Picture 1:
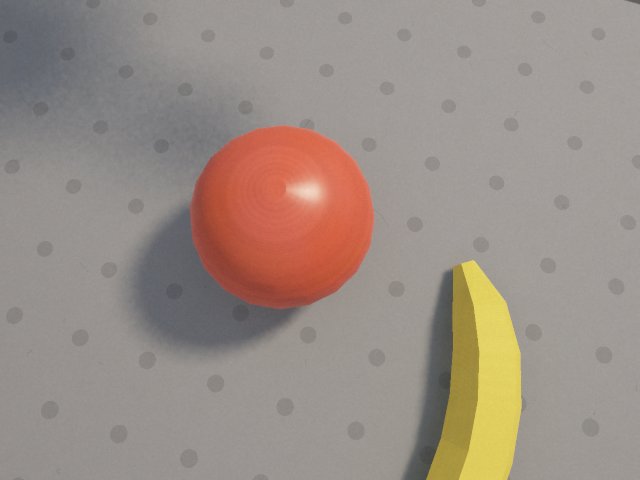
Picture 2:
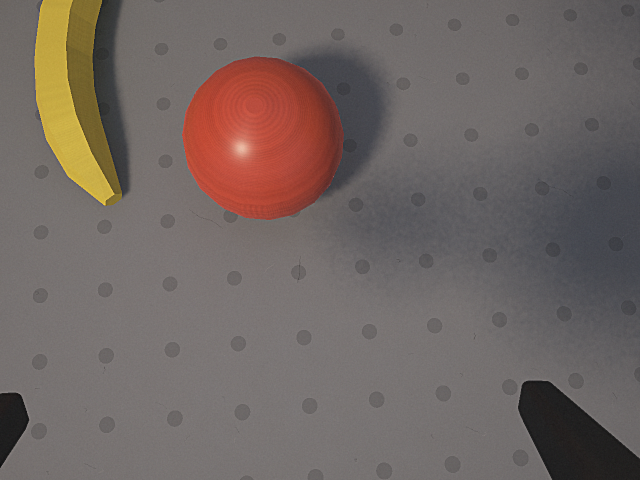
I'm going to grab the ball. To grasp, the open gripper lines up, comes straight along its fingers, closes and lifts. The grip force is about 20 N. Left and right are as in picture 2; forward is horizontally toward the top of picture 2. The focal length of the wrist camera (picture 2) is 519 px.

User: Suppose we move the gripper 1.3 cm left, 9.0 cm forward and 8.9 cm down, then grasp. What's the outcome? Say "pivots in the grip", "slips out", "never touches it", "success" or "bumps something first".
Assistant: success
